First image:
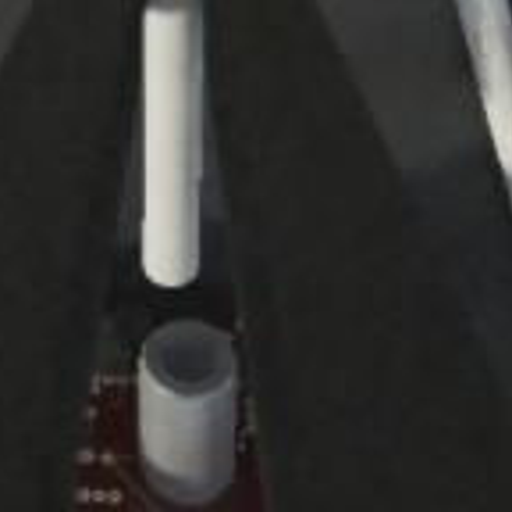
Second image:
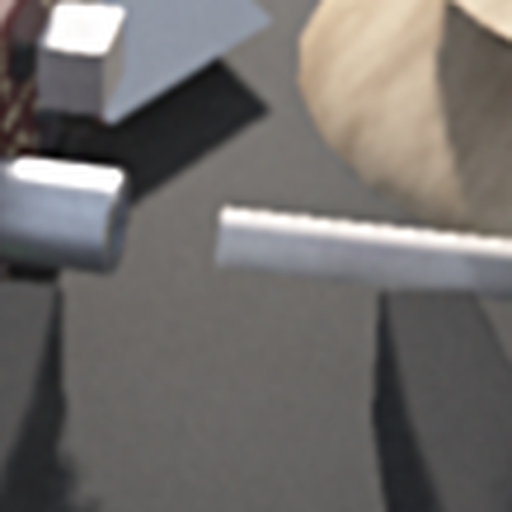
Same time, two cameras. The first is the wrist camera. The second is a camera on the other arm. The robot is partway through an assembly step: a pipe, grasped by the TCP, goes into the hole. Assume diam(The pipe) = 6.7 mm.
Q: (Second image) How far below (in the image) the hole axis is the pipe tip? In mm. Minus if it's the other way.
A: +0.1
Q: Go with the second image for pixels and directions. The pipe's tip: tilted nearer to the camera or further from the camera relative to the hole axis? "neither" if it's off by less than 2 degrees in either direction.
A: neither
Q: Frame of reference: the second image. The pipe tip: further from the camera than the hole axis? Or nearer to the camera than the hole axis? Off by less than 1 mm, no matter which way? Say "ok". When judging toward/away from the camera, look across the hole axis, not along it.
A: further
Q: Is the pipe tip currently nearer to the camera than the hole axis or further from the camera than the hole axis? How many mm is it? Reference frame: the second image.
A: further, 3.0 mm
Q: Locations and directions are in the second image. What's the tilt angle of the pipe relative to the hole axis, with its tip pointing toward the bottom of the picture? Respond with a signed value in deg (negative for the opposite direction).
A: 0
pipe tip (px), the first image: (171, 264)
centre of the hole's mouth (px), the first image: (189, 356)
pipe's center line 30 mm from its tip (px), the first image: (173, 49)
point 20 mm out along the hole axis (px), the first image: (191, 219)
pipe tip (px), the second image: (222, 238)
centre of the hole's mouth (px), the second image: (119, 224)
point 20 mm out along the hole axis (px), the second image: (291, 246)
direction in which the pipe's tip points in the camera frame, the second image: [-0.97, -0.10, 0.20]
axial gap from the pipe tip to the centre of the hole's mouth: 11.7 mm
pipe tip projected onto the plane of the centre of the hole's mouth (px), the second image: (123, 225)
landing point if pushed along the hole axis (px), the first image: (170, 342)
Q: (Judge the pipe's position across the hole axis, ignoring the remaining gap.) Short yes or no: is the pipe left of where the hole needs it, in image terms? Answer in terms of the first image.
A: Yes
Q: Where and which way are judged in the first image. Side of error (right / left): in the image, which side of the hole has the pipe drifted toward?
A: Left
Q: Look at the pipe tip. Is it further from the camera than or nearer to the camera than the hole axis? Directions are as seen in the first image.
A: further
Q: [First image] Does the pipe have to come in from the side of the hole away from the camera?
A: Yes
